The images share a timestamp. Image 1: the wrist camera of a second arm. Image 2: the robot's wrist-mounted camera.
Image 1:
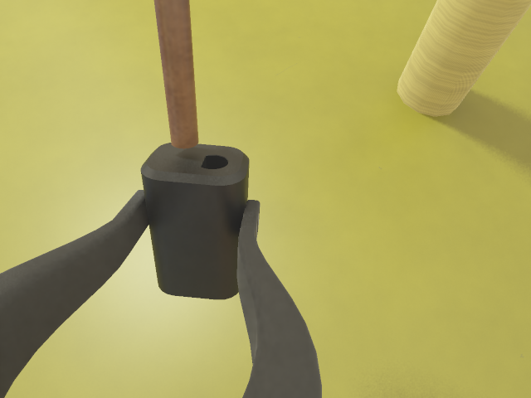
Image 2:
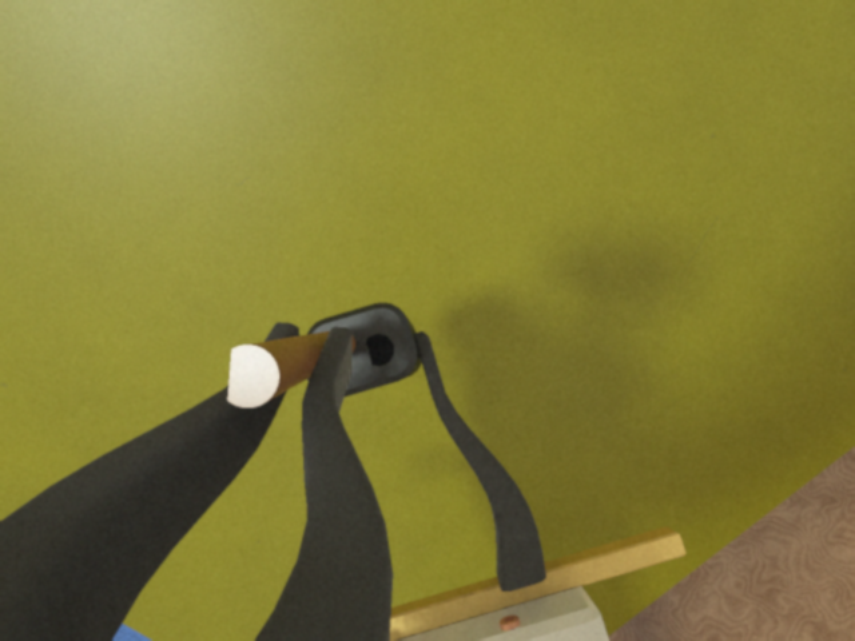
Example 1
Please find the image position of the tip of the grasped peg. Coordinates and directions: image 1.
[184, 141]
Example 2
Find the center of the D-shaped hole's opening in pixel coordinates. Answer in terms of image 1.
[212, 161]
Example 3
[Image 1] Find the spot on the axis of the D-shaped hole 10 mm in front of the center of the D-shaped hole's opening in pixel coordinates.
[211, 125]
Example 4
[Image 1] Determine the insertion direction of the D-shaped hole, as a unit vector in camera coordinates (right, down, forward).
[-0.06, 0.83, 0.55]
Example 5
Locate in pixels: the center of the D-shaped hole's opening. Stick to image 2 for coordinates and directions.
[378, 349]
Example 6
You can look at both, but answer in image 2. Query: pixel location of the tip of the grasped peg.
[340, 343]
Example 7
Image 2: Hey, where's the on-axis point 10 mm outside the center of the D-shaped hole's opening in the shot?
[373, 348]
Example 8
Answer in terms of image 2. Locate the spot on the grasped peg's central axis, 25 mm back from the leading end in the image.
[322, 350]
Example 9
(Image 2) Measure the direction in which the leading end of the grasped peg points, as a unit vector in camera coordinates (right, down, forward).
[-0.01, -0.01, 1.00]
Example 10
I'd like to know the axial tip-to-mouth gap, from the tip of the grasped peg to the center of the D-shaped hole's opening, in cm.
0.3
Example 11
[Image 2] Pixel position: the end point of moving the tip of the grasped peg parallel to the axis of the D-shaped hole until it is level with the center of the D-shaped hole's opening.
[342, 344]
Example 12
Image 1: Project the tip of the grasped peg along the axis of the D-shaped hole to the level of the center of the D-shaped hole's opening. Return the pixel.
[185, 152]
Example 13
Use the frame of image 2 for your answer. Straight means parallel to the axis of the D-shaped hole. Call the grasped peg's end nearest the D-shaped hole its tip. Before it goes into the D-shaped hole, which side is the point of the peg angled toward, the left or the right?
It's angled toward the left.
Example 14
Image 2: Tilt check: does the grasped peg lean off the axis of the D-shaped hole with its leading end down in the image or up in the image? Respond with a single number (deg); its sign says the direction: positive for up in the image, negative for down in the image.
+5
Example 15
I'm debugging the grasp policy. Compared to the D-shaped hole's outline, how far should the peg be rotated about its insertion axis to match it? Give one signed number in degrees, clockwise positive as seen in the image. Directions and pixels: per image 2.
-21°
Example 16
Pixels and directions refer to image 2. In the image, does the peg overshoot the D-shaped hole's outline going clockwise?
Yes.
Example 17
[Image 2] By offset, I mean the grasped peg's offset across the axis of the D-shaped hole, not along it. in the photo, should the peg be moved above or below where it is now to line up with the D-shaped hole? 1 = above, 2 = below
2
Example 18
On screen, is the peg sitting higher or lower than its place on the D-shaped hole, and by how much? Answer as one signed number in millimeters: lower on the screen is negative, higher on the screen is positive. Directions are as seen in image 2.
+1 mm
